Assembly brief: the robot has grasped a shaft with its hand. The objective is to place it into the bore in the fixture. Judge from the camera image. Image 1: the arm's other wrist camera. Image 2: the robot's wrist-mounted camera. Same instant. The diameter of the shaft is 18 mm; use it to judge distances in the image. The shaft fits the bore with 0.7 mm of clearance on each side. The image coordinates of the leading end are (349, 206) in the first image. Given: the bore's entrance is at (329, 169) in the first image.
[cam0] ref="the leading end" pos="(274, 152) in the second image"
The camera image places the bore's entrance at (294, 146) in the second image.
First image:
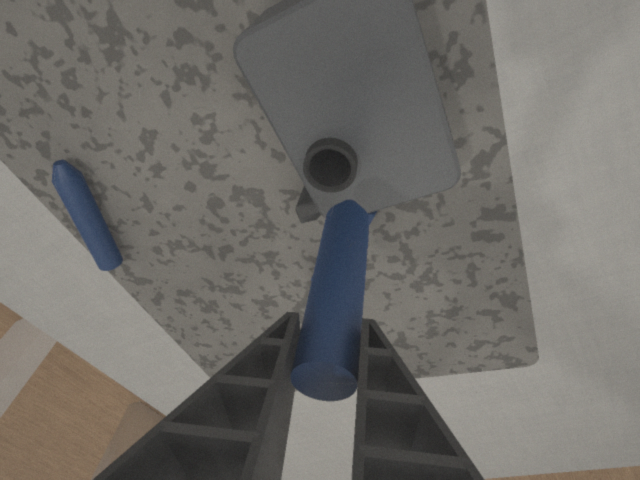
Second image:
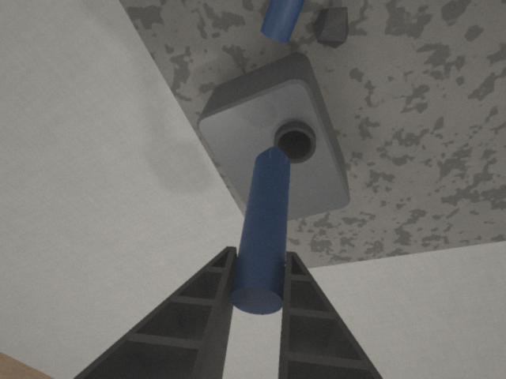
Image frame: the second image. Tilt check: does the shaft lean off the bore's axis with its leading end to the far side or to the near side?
Near side

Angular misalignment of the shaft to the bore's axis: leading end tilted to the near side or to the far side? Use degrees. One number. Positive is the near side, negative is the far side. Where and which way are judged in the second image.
2

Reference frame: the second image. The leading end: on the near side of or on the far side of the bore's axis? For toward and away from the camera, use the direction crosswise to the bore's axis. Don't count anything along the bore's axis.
Near side

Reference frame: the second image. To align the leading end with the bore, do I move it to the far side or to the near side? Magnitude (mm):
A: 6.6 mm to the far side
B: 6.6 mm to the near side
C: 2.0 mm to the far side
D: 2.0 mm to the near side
A

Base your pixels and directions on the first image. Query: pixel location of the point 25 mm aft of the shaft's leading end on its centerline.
(344, 242)

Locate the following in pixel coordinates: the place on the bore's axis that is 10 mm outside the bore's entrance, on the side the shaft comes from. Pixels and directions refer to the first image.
(327, 181)

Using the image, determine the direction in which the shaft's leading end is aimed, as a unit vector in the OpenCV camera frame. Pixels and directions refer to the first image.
[0.14, -0.61, 0.78]

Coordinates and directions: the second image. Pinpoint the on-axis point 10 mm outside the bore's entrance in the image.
(293, 156)

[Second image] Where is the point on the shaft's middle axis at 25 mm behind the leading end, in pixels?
(270, 183)

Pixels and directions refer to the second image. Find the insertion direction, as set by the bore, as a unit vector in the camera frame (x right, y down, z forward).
[0.13, -0.64, 0.76]

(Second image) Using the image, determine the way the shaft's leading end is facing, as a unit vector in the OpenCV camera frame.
[0.12, -0.67, 0.73]

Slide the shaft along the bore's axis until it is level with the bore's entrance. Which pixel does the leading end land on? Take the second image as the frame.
(276, 134)

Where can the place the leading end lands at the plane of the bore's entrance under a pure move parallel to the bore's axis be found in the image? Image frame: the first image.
(352, 184)

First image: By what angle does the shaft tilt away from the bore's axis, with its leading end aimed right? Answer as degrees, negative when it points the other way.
1

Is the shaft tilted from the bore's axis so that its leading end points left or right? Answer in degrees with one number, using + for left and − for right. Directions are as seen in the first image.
-1
